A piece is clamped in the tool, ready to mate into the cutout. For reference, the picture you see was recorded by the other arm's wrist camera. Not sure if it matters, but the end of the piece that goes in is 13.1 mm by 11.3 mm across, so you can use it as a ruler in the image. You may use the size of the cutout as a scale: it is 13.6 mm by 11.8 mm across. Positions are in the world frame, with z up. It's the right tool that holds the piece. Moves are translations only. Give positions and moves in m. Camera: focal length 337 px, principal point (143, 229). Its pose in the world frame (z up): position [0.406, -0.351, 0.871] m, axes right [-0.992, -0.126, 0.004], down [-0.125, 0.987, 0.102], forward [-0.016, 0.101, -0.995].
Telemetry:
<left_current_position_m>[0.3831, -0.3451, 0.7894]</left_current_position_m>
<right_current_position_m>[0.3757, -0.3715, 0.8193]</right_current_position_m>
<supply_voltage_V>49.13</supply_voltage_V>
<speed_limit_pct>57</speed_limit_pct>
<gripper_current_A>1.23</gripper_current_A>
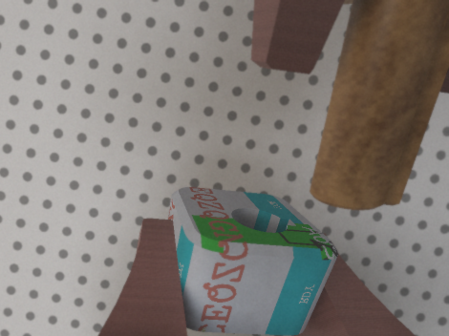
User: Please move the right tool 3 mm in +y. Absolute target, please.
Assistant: [0.3757, -0.3685, 0.8193]
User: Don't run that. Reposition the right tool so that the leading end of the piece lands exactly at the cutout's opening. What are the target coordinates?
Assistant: [0.3849, -0.3657, 0.8055]
